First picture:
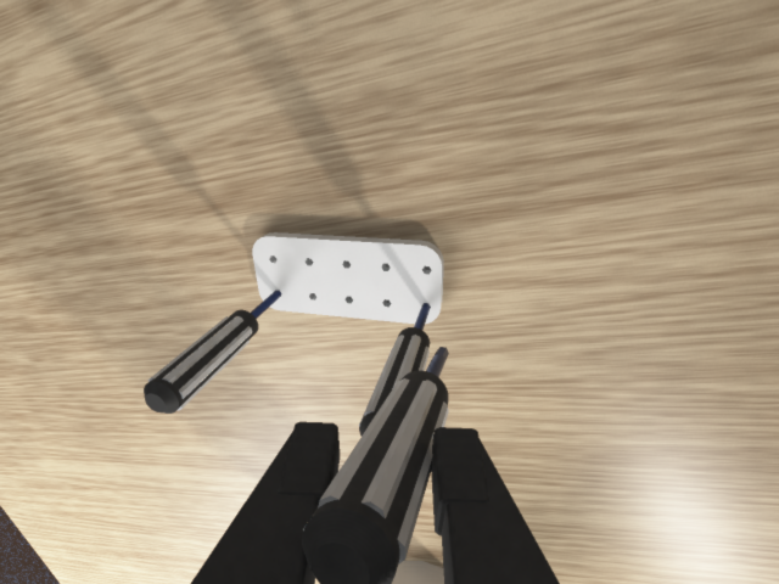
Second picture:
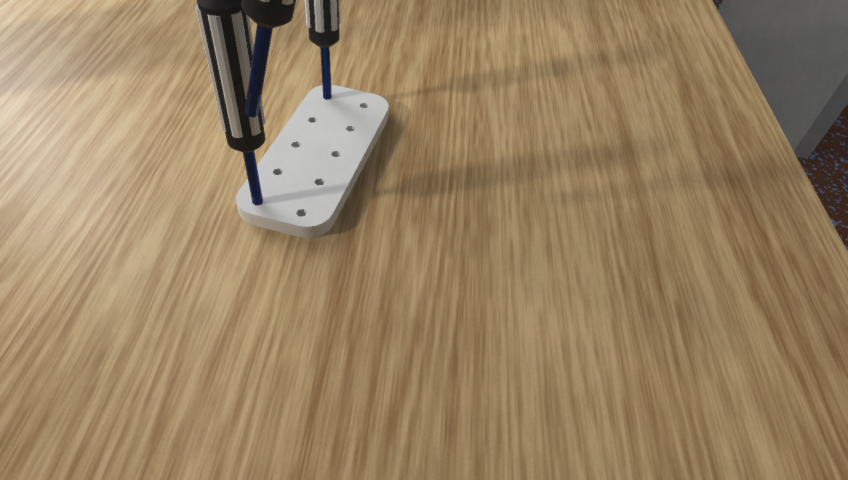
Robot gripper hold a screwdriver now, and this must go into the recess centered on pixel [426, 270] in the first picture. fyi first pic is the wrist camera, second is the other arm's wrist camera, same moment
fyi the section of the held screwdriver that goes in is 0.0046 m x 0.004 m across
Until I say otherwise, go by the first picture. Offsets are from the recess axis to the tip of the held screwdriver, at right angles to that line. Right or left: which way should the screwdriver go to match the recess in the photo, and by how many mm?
Left, 16.8 mm

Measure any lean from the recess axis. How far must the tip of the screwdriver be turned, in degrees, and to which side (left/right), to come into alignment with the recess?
5 degrees, left

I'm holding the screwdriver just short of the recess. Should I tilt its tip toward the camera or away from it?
Toward the camera.

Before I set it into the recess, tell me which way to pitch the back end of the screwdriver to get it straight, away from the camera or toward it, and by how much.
Away from the camera by 14°

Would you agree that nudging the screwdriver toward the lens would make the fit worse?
No
